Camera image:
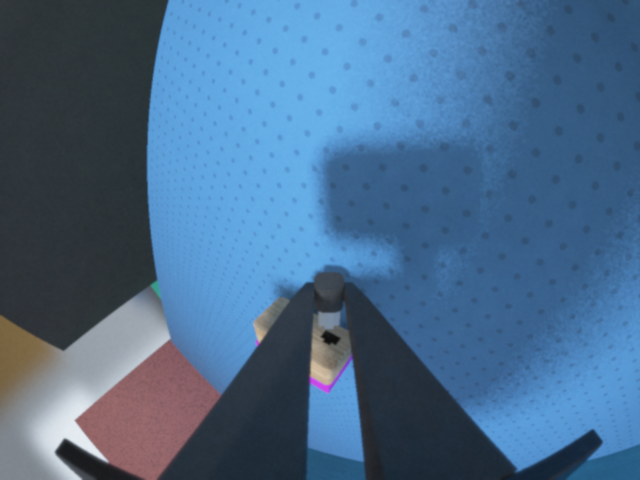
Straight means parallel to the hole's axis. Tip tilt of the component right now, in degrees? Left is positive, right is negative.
-2.4°
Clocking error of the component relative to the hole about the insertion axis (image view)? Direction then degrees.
CCW 32.6 deg
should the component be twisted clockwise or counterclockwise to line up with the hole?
clockwise
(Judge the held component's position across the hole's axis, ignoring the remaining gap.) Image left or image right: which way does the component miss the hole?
Image left
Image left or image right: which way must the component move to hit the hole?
Image right
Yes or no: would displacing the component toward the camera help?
No
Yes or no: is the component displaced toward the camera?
Yes
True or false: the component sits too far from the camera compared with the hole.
False
